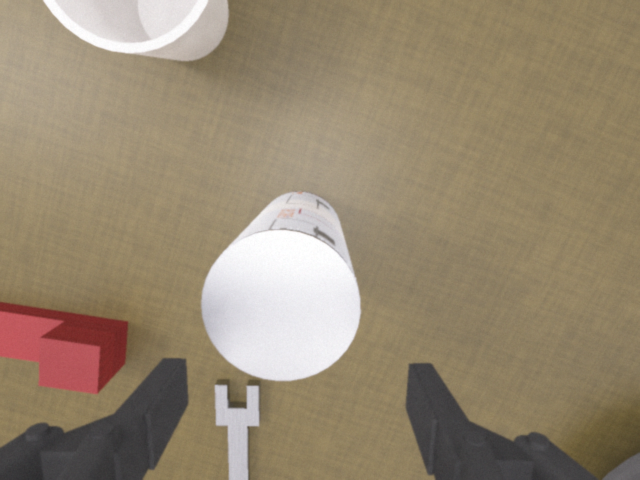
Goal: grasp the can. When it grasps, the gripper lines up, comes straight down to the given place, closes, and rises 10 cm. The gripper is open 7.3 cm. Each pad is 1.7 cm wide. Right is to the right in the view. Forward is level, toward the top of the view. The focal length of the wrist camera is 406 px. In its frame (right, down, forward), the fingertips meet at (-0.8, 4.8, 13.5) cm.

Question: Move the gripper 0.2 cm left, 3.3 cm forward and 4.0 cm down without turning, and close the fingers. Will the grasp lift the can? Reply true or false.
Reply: true

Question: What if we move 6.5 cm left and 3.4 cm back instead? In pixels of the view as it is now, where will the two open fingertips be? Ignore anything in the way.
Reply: (9, 468) and (218, 472)
